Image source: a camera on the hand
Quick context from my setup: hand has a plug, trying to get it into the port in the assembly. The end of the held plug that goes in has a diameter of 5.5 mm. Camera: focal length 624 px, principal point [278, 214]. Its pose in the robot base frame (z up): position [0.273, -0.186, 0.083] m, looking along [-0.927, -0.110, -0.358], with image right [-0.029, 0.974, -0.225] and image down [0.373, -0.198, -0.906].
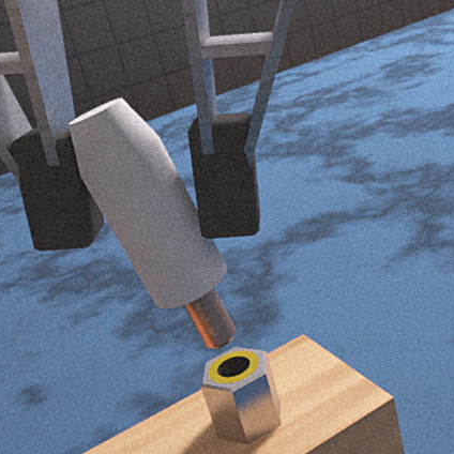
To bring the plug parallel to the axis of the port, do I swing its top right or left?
Right
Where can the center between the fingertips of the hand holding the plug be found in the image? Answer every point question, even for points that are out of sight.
[151, 231]
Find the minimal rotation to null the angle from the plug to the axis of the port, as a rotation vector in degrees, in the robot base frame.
[-11, -1, 0]
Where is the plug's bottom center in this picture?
[222, 340]
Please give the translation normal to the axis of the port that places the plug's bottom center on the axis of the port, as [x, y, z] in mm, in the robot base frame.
[-2.5, -0.2, 0.0]
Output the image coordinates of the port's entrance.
[233, 366]
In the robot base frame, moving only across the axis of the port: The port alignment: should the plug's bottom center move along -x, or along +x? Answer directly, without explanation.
-x
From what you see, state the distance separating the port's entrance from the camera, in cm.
10.7 cm
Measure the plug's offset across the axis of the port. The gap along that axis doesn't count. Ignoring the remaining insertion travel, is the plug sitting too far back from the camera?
No.
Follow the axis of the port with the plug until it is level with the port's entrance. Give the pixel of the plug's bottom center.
[233, 375]
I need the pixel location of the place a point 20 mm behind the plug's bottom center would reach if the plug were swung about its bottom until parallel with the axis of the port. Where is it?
[187, 226]
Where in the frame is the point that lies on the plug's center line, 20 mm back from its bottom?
[163, 234]
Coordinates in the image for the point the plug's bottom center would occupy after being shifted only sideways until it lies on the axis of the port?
[223, 331]
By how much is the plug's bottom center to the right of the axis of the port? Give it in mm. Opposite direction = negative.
-0.5
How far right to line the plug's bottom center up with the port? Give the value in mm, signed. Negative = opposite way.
0.5
